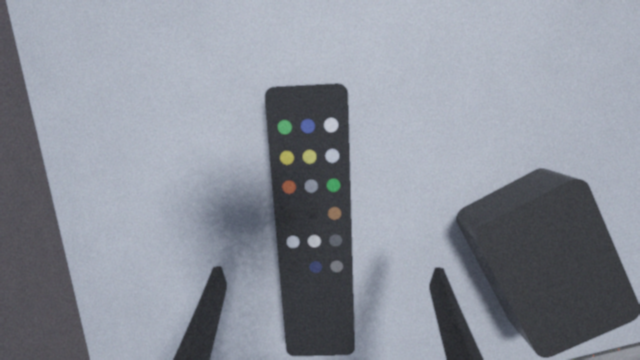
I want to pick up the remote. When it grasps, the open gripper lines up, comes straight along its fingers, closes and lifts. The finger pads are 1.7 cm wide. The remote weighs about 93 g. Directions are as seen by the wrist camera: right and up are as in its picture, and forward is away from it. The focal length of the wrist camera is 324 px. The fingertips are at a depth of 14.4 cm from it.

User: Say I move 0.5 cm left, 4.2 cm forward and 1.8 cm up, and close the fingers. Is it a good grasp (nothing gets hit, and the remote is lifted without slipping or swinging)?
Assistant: Yes

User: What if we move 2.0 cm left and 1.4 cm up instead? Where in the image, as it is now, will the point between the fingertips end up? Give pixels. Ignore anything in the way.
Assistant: (281, 244)

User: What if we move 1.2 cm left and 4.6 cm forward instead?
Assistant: (304, 253)

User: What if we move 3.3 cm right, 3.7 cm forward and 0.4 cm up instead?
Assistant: (385, 249)

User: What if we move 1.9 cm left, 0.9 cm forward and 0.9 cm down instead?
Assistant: (287, 290)

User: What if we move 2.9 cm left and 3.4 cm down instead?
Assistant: (261, 352)

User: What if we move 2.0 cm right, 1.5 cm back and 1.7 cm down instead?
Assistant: (379, 328)

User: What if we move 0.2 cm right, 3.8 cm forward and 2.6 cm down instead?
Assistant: (329, 302)
